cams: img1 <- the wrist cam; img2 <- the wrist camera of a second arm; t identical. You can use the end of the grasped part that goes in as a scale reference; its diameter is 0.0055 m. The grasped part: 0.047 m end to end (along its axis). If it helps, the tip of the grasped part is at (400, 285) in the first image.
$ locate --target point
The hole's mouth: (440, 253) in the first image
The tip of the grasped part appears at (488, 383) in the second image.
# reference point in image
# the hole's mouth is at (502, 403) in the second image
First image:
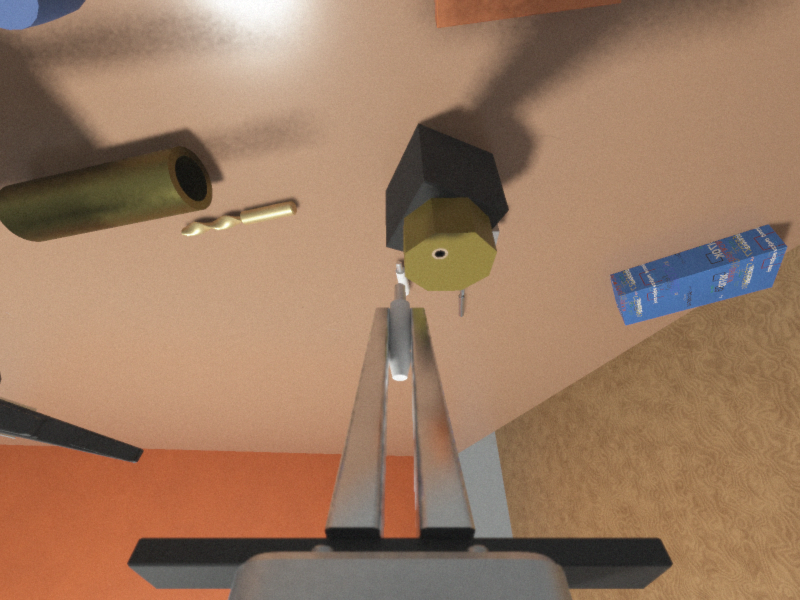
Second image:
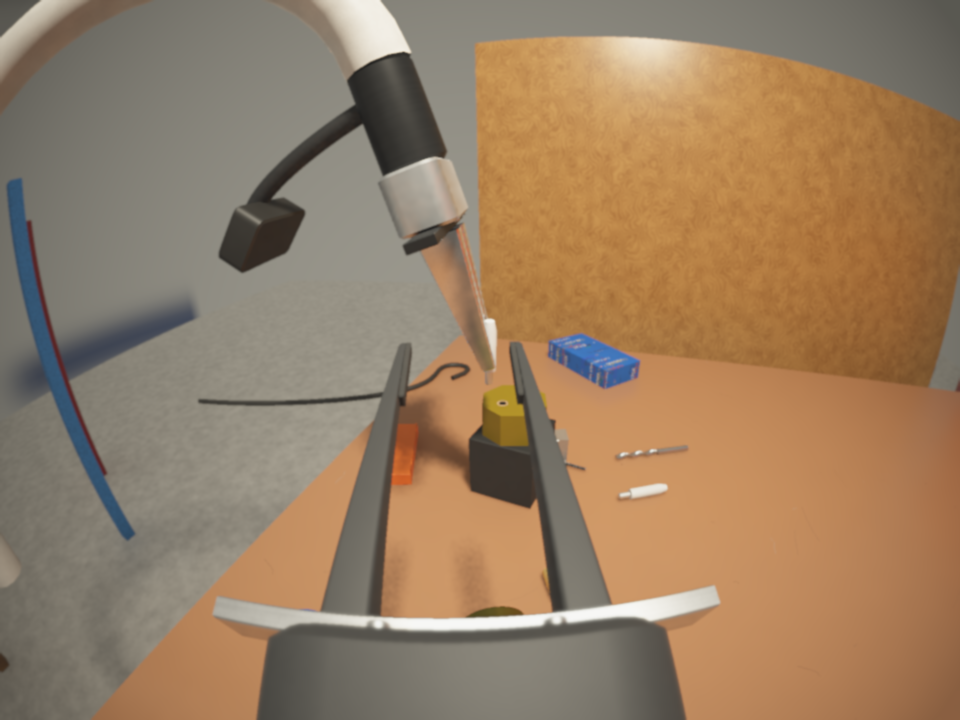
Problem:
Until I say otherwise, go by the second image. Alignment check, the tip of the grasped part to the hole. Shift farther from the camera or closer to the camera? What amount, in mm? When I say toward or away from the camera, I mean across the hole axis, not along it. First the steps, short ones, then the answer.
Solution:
The second image: tip at (488, 383), hole at (502, 403)
The first image: tip at (400, 285), hole at (440, 253)
Let g be the gap along the axis, d the offset away from the second image's camera, and s the offset to the right in the second image
s ≈ -10.1 mm
In the second image it looks 13.6 mm out along the axis: 0.87 g + 0.49 d + 0.01 s = 13.6
In the first image it looks -20.8 mm across the axis (right is positive): 0.99 d - 0.14 s = -20.8
Solving: g = 28.4 mm, d = -22.4 mm
=> Farther, 22.4 mm
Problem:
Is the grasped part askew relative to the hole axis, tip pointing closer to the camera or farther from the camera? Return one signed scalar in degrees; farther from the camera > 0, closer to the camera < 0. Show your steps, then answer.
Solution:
If it were straight, the grasped part would be seen about 63° from end-on
It's seen about 62° from end-on
Its tail end leans 63 - 62 = 1° closer to the camera, so its tip points farther from the camera
=> 1
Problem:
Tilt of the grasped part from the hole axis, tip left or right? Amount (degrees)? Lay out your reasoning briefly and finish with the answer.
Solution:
Tip at (488, 383)
30 mm back along its center line: (489, 344)
If it were straight, that would be at (488, 344)
The difference has a component of 1.2 px right
At about 1.49 px/mm, that's 1.2 / 1.49 = 0.8 mm
Its tail end leans asin(0.8 / 30) = 2° that way, so its tip points left
=> Left, 2°
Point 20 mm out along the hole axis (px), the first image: (443, 282)
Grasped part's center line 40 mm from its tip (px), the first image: (400, 362)
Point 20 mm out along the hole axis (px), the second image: (502, 380)
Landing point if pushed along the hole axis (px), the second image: (489, 418)
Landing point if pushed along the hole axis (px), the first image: (398, 242)
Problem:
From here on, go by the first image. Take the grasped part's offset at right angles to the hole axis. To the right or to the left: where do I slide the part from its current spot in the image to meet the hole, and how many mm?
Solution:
To the right, 21.7 mm
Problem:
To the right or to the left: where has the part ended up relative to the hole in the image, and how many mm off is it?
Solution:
To the left, 21.7 mm
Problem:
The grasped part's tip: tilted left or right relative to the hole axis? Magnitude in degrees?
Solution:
Right, 2°
